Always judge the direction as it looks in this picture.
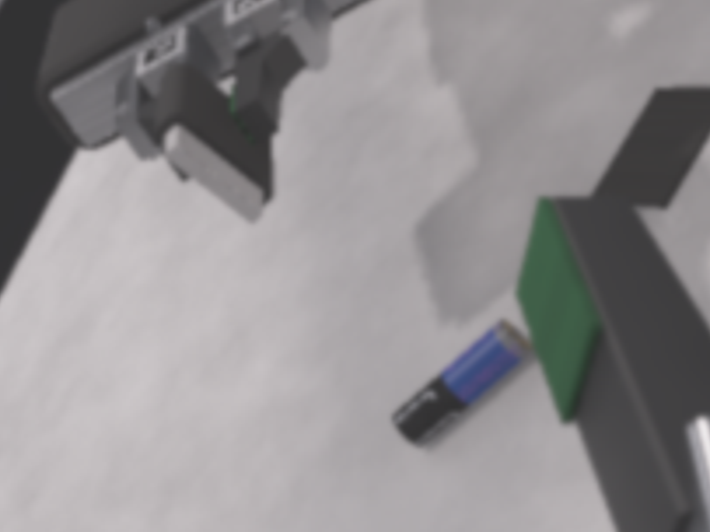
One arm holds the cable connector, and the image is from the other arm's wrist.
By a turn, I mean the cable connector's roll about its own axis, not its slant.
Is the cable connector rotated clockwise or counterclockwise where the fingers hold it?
counterclockwise

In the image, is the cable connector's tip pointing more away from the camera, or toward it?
toward
